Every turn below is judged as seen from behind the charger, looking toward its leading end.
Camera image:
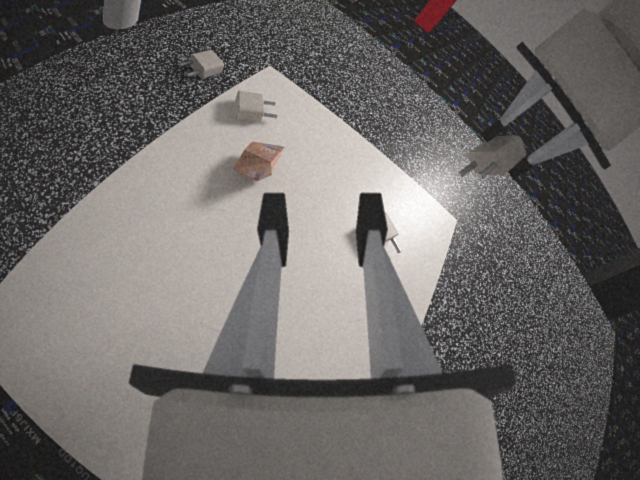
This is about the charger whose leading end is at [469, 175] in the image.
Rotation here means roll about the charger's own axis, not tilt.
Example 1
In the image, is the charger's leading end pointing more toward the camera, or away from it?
Toward

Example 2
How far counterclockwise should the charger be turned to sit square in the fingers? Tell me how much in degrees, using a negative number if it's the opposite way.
-24
